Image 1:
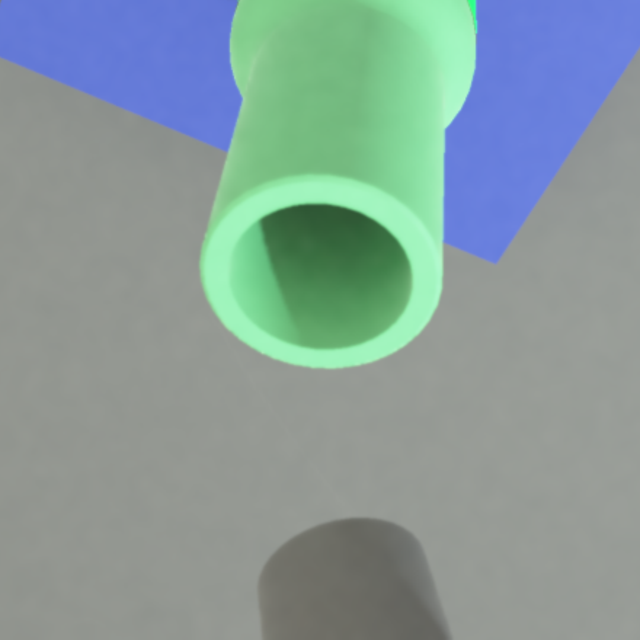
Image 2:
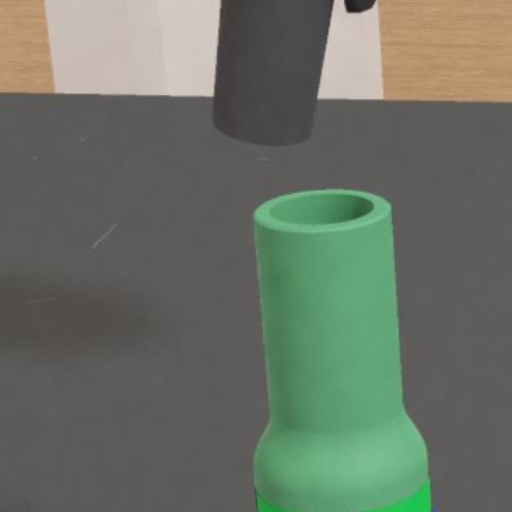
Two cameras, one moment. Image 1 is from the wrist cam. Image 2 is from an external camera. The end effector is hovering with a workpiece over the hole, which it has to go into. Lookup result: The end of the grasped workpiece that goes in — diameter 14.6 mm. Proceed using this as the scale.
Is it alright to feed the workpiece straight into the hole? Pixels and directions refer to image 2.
Not yet. Tilt the workpiece's tail end 11 deg to the left and 8 deg away from the viewer, pivoting on its leading end. Move the workpiece 7.5 mm to the right and 15.3 mm away from the viewer. Then guide it straight in.
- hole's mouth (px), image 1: [320, 279]
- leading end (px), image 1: [342, 578]
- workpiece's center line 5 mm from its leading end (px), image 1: [353, 629]
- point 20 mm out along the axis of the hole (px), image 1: [296, 451]
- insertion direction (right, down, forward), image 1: [0.00, -0.56, 0.83]
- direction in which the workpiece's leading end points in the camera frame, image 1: [-0.24, -0.55, 0.80]
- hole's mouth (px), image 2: [322, 208]
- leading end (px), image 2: [261, 125]
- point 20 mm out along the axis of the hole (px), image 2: [312, 74]
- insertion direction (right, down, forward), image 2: [0.02, 0.92, 0.38]
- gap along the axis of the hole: 17.0 mm
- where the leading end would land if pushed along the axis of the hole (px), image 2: [271, 244]
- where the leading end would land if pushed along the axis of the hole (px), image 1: [356, 428]
